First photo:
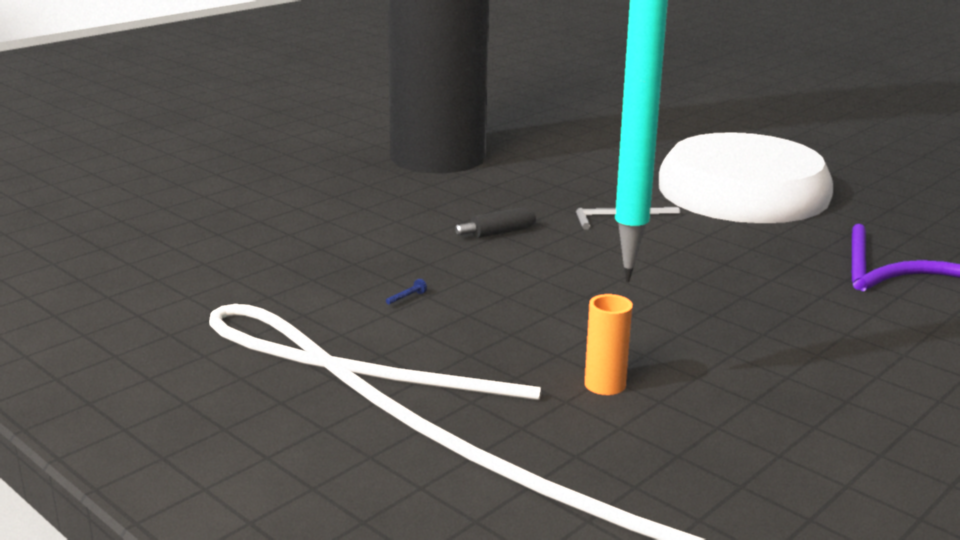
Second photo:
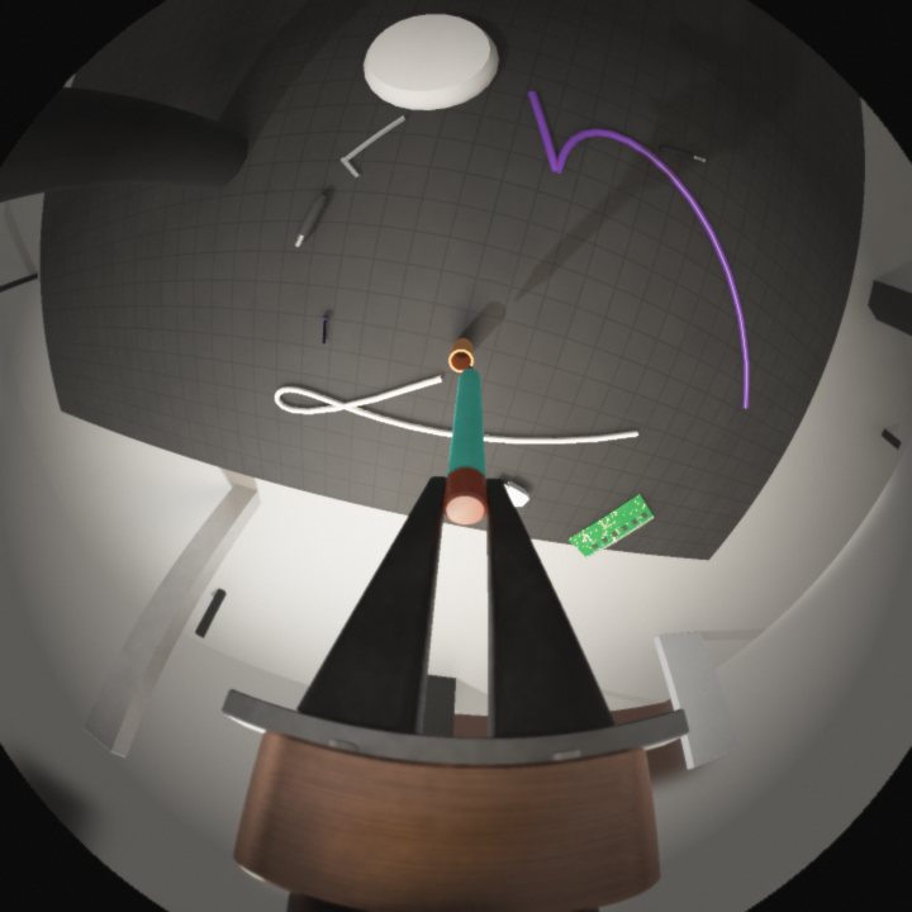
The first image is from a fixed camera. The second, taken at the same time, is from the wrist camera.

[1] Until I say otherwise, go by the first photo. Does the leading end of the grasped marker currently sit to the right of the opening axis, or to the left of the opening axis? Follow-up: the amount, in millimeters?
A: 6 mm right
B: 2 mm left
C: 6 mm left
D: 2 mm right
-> A
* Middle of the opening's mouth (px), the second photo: (461, 361)
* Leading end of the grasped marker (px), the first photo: (627, 281)
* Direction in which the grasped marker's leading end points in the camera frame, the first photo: [-0.01, 0.91, 0.42]
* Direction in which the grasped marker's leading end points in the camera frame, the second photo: [0.04, -0.53, 0.85]
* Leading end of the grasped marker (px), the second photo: (470, 365)
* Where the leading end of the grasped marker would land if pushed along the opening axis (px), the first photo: (625, 307)
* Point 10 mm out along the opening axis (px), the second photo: (460, 365)
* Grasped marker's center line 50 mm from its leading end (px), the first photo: (636, 161)
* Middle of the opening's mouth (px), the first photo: (611, 303)
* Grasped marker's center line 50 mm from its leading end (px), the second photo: (469, 393)
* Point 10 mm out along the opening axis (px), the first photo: (612, 281)
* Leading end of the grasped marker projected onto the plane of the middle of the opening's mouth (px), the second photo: (470, 361)
